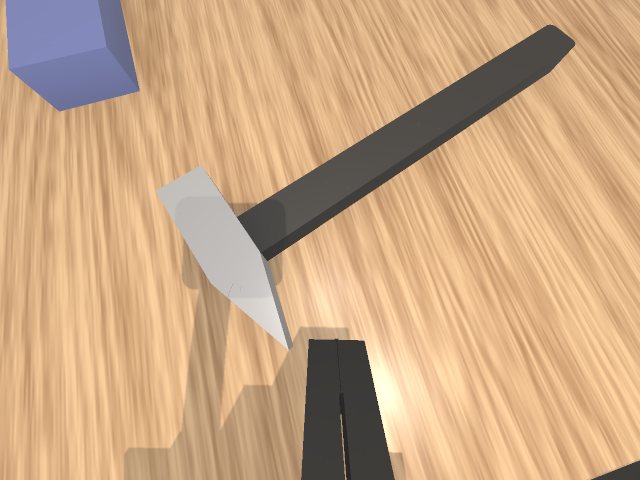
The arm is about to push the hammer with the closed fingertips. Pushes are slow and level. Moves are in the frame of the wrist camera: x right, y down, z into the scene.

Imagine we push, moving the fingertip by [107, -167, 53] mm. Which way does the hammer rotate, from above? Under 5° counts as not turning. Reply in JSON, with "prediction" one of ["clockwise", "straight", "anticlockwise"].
{"prediction": "anticlockwise"}
